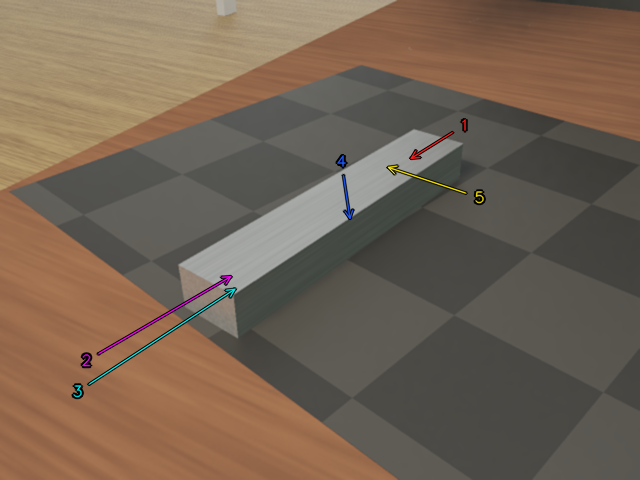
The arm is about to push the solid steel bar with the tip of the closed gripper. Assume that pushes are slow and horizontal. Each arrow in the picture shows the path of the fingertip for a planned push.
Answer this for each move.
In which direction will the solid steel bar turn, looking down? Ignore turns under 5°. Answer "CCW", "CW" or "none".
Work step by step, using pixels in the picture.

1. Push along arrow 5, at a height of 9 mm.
Center of mass: (342, 214)
Path: (465, 193) to (388, 167)
Looking along the push, its line passes 48 mm right of the center of mass.
Pushing on the right turns it counterclockwise.
Answer: CCW
